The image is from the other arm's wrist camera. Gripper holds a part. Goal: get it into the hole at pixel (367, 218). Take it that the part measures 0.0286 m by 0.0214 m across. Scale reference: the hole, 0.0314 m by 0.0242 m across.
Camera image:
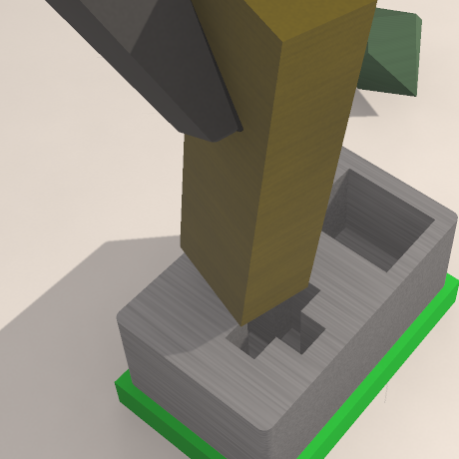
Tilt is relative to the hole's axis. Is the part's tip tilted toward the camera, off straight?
No.

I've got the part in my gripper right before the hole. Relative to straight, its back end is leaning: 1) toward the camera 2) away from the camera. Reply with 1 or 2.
1

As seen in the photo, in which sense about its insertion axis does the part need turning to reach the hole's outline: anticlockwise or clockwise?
anticlockwise

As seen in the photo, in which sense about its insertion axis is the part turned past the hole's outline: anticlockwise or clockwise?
clockwise

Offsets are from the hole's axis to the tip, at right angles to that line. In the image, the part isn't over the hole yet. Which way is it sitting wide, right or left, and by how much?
Left, 34.0 mm

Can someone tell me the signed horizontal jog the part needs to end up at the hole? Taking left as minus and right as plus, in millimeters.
+34.0 mm

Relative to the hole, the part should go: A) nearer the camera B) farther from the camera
B

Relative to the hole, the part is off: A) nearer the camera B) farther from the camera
A

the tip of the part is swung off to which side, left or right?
left

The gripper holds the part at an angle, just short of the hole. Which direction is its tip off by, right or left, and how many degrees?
Left, 6 degrees

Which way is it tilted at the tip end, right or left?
left
